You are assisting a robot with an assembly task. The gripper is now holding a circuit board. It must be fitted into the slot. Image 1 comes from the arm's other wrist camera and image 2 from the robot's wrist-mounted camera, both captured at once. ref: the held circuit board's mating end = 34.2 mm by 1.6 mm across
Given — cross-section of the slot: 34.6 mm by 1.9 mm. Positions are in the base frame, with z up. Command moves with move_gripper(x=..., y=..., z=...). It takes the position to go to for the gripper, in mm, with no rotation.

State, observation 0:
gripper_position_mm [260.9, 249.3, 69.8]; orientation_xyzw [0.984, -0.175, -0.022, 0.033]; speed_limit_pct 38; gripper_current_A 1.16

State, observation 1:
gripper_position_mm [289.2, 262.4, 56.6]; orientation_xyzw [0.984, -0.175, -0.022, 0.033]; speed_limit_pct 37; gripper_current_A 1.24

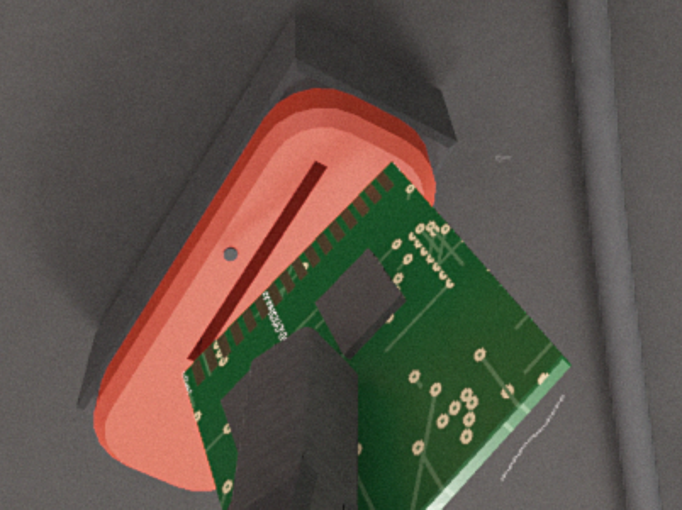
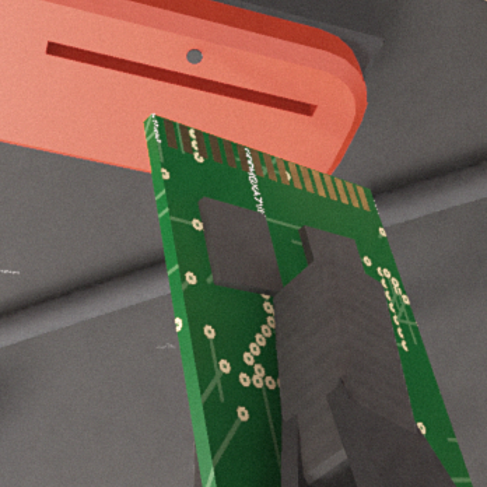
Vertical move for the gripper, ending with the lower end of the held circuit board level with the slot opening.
move_gripper(x=289.2, y=262.4, z=44.7)
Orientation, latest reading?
[0.984, -0.175, -0.022, 0.033]
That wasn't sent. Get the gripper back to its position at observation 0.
move_gripper(x=260.9, y=249.3, z=69.8)
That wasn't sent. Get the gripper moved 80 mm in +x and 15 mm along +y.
move_gripper(x=369.2, y=277.4, z=56.6)
